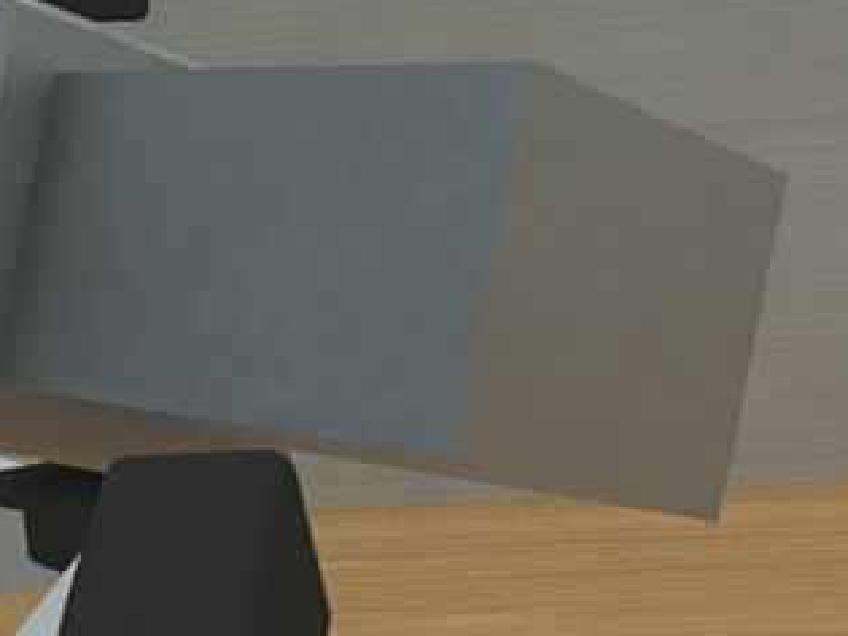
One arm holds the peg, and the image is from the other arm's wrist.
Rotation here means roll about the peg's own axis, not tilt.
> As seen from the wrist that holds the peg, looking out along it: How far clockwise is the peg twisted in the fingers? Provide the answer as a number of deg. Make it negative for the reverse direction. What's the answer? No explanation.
-20
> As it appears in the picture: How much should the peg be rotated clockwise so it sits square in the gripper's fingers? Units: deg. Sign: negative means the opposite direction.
-20
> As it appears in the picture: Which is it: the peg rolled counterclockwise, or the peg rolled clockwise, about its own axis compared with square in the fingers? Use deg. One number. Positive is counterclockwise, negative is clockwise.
-20
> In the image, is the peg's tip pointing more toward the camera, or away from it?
toward
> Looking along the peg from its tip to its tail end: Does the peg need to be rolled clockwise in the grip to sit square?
no
